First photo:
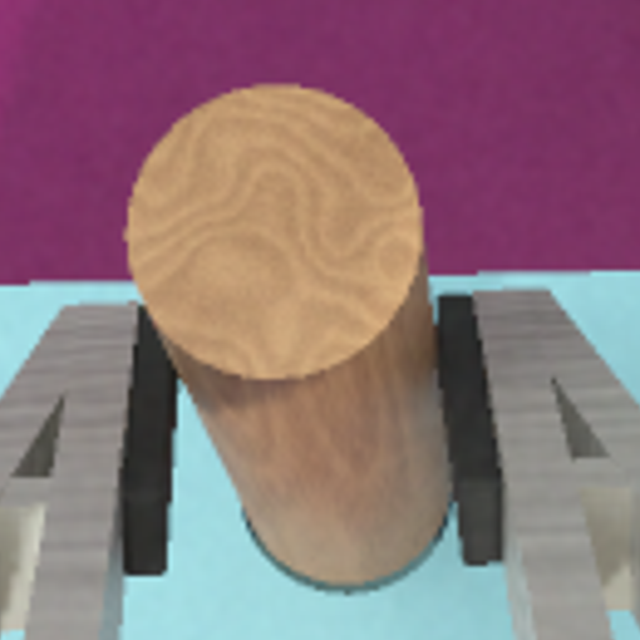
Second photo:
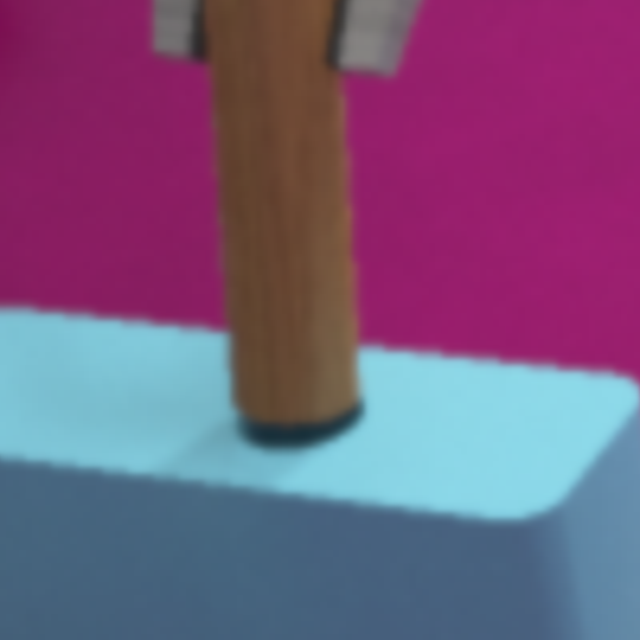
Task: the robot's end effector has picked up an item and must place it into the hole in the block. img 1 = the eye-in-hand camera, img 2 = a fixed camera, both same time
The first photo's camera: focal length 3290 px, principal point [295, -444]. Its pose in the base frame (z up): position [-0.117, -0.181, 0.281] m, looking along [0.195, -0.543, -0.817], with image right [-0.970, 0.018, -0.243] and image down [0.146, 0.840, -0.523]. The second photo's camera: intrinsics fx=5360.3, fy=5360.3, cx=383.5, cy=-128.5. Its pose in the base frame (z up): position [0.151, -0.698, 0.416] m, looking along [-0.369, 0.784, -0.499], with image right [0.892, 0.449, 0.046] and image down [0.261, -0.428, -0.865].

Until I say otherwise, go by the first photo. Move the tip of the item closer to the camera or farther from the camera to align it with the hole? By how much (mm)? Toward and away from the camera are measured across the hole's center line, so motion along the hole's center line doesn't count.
0 mm

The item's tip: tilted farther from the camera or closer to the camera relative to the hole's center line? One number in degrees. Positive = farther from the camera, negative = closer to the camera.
8
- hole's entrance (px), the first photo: [346, 485]
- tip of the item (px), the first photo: [346, 472]
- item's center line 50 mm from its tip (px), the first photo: [299, 316]
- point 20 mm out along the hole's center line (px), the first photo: [346, 391]
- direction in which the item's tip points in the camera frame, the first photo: [0.07, 0.43, 0.90]
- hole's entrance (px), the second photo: [300, 416]
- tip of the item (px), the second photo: [296, 396]
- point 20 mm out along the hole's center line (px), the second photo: [270, 263]
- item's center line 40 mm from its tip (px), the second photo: [275, 66]
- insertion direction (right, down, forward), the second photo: [0.16, 0.90, 0.40]
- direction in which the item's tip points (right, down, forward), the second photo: [0.05, 0.95, 0.32]
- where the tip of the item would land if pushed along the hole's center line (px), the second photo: [299, 417]
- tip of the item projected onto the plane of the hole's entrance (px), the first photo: [346, 484]

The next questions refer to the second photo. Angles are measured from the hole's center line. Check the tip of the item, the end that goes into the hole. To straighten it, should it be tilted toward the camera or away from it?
Away from it

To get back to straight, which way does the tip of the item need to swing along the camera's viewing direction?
Away from the camera
